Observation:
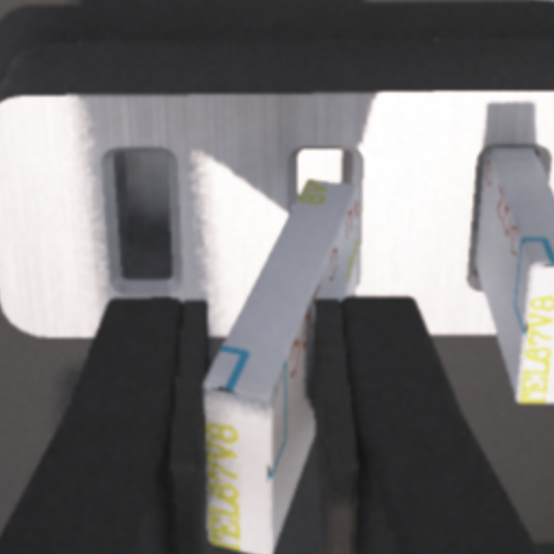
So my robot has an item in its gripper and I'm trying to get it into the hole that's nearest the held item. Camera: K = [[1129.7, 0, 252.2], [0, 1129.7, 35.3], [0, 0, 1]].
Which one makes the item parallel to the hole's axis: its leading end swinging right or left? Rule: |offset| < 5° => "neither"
left

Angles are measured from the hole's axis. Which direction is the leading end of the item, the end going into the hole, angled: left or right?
right

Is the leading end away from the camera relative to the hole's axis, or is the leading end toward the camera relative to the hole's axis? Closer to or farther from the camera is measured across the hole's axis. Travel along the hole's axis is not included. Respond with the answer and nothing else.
toward

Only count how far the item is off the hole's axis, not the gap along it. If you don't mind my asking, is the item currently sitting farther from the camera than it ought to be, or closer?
closer
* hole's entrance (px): [325, 222]
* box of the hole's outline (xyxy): [298, 155, 354, 285]
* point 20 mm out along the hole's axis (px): [335, 318]
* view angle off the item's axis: 37°
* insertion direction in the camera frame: [0.00, -0.40, 0.92]
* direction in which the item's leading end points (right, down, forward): [0.29, -0.39, 0.87]
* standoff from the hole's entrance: 14.2 mm
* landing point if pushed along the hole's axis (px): [324, 186]
